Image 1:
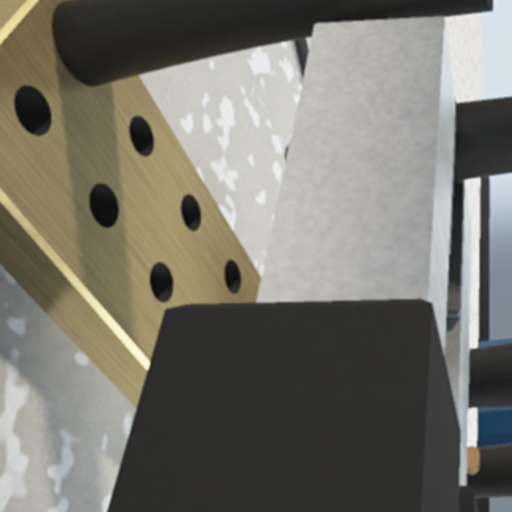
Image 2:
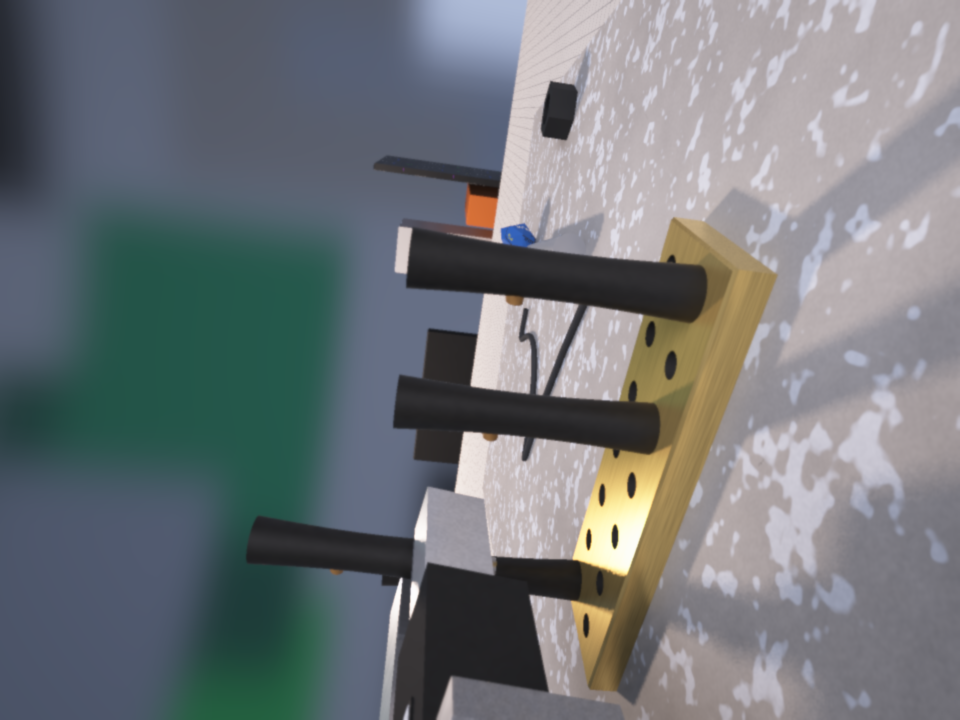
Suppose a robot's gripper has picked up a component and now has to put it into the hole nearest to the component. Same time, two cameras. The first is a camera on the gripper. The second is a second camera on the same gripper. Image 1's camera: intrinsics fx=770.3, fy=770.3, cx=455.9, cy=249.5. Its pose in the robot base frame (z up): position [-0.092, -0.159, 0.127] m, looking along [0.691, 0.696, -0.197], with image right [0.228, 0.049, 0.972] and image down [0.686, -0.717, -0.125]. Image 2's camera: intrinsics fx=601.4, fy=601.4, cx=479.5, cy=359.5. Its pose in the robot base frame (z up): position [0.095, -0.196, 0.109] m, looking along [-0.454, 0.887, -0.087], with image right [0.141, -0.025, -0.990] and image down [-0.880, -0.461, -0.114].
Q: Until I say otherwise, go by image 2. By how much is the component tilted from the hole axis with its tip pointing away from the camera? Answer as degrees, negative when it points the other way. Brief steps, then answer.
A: Tip at (494, 568)
50 mm back along its center line: (310, 546)
If it were straight, that would be at (310, 552)
The difference has a component of 0.5 px nearer to the camera
At about 0.55 px/mm, that's 0.5 / 0.55 = 0.9 mm
Its rear end leans asin(0.9 / 50) = 1° that way, so its tip points further from the camera
Answer: 1

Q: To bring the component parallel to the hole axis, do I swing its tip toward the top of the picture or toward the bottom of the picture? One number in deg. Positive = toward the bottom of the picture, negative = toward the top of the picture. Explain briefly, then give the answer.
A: Tip at (494, 568)
50 mm back along its center line: (310, 546)
If it were straight, that would be at (310, 552)
The difference has a component of 6.6 px toward the top of the picture
At about 3.96 px/mm, that's 6.6 / 3.96 = 1.7 mm
Its rear end leans asin(1.7 / 50) = 2° that way, so its tip points toward the bottom of the picture
Answer: -2

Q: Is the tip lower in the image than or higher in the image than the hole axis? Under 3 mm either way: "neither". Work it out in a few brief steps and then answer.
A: Tip at (494, 568), hole at (599, 583)
Gap along the axis ≈ 29.3 mm
Pushed straight in, it lands at (597, 577)
Its miss has a component of 5.6 px toward the top of the picture
Scale that way ≈ 3.83 px/mm
Offset = 5.6 / 3.83 = 1.5 mm
Answer: neither

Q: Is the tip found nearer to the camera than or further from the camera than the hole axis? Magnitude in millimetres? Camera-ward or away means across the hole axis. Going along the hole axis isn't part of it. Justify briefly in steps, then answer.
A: Image 2: tip at (494, 568), hole at (599, 583)
Image 1: tip at (292, 163), hole at (104, 205)
Let g be the gap along the axis, d the offset away from image 2's camera, and s the offset downward in image 2
s ≈ -1.5 mm
In image 2 it looks 28.5 mm out along the axis: 0.95 g + 0.3 d = 28.5
In image 1 it looks -1.8 mm across the axis (down is positive): -0.99 d - 0.11 s = -1.8
Solving: g = 29.4 mm, d = 2.0 mm
Answer: Further, 2.0 mm
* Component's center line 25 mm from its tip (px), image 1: (466, 140)
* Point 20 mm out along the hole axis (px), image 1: (229, 186)
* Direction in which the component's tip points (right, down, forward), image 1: [-0.98, 0.11, 0.16]
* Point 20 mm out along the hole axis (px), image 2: (528, 577)
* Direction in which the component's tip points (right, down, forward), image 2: [0.98, 0.15, 0.09]
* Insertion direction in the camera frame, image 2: [0.99, 0.11, 0.09]
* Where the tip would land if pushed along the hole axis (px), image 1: (108, 192)
